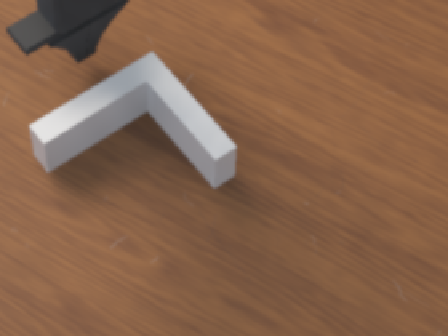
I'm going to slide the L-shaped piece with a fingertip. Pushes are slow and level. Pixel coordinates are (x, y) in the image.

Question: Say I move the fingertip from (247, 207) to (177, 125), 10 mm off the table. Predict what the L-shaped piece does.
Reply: It slides, and turns counterclockwise by about 15° (seen from above).
